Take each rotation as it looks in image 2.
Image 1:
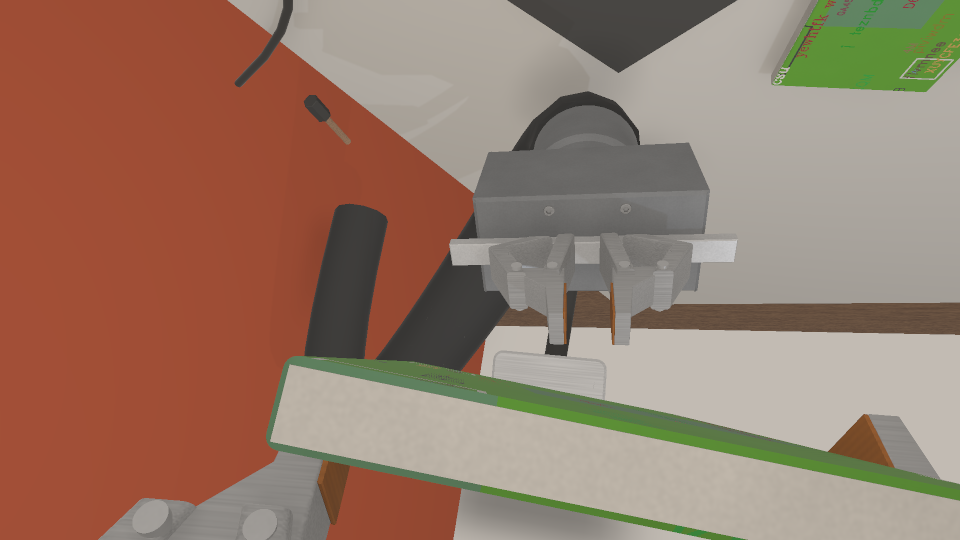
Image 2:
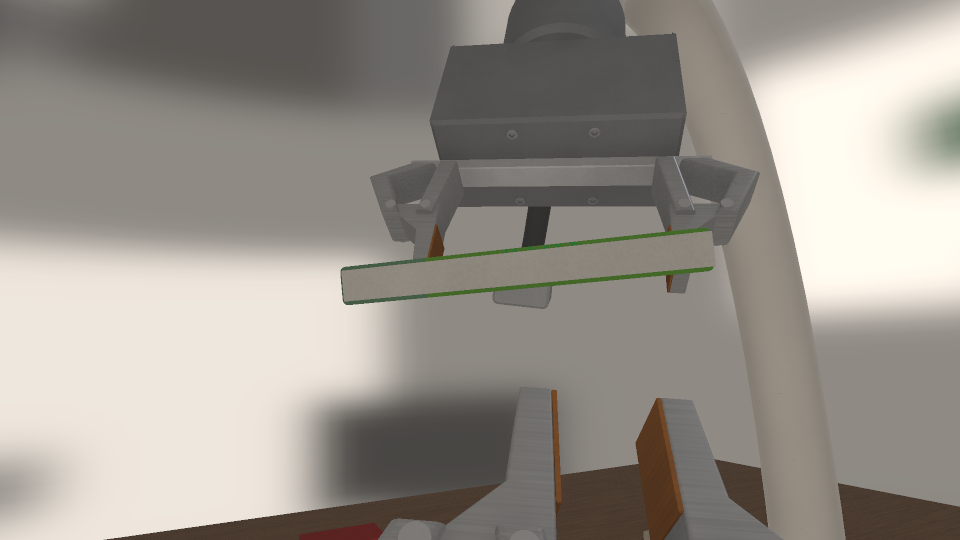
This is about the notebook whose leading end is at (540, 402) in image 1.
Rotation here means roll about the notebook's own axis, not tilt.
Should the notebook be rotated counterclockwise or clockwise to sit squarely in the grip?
clockwise
